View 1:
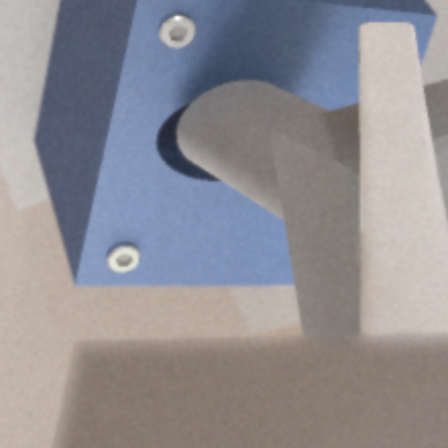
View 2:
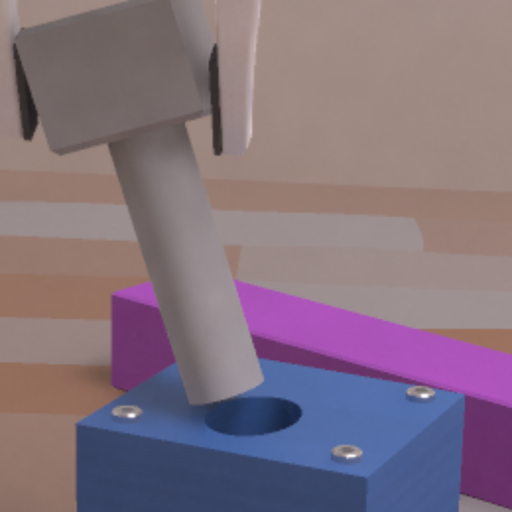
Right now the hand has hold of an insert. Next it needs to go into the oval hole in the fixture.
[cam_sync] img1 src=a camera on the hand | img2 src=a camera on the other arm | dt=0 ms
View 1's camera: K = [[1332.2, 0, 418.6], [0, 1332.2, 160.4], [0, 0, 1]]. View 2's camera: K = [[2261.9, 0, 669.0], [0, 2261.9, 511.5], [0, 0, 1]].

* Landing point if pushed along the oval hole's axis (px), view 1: (229, 111)
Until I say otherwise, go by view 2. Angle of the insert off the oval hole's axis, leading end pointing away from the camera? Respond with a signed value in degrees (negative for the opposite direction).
-11.8
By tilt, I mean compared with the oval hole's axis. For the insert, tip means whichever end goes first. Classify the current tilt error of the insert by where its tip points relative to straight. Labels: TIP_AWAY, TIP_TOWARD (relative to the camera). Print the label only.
TIP_TOWARD
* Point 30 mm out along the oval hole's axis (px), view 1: (292, 280)
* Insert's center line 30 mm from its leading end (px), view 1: (339, 179)
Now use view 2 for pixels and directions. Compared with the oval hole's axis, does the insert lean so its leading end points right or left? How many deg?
Right, 17.8 degrees
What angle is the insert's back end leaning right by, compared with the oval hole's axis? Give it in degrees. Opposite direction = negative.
-17.8
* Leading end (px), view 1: (236, 124)
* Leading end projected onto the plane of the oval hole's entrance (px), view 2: (226, 411)
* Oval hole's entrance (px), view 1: (224, 139)
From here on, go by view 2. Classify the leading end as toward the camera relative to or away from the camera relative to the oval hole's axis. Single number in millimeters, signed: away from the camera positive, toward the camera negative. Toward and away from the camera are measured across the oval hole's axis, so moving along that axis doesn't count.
2
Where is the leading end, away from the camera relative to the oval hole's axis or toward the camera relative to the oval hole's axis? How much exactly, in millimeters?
Away, 2 mm
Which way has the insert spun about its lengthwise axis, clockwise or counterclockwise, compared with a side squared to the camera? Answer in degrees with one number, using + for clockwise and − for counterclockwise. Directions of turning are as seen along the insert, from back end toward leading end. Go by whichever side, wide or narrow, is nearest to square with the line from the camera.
12.8
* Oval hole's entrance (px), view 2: (253, 415)
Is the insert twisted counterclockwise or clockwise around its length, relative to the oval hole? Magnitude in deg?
Counterclockwise, 16.7 degrees
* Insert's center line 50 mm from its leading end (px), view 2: (125, 65)
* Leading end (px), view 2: (226, 391)
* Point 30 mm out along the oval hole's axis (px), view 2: (257, 223)
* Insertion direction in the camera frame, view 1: [-0.37, -0.56, 0.74]
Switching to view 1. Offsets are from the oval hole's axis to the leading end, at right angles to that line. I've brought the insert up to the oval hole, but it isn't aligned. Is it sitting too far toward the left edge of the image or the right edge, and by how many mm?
The right edge, 2 mm
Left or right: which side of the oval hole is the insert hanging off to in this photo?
right
